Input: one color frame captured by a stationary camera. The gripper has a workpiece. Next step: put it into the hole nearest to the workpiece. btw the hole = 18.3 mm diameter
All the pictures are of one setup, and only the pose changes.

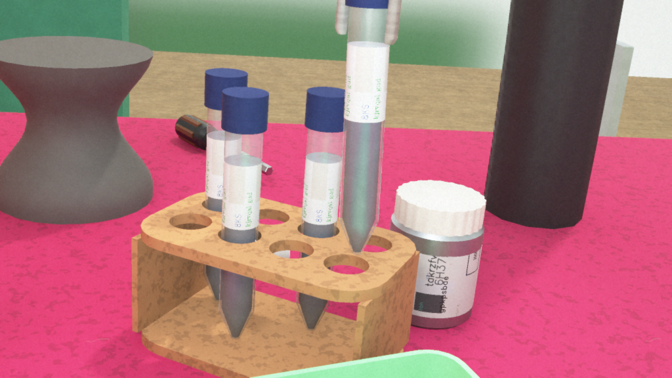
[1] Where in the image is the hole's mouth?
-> (346, 264)

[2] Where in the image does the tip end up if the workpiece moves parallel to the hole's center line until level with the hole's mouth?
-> (355, 264)

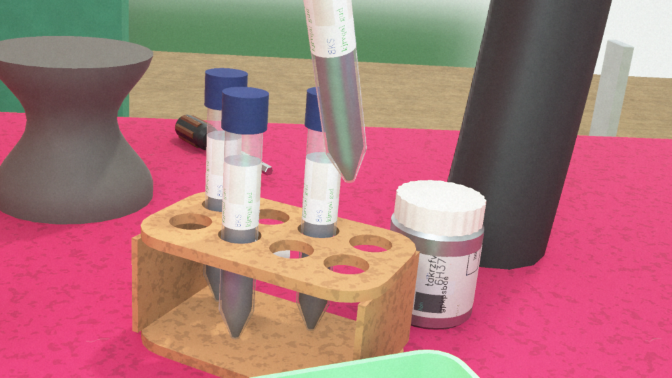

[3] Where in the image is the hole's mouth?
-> (346, 264)

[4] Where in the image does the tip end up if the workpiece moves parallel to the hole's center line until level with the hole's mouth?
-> (341, 269)

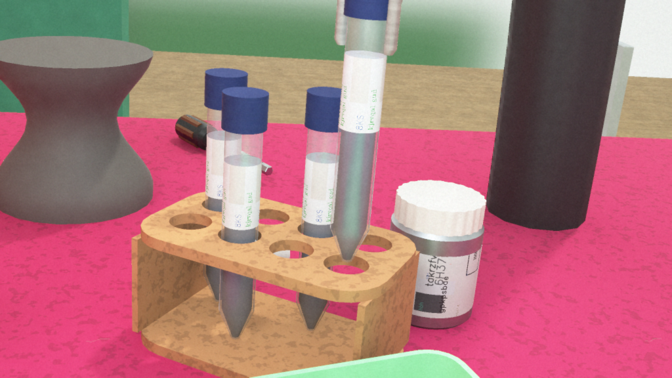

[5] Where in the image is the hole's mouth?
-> (346, 264)

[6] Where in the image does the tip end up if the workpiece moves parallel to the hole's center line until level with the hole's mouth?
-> (346, 264)
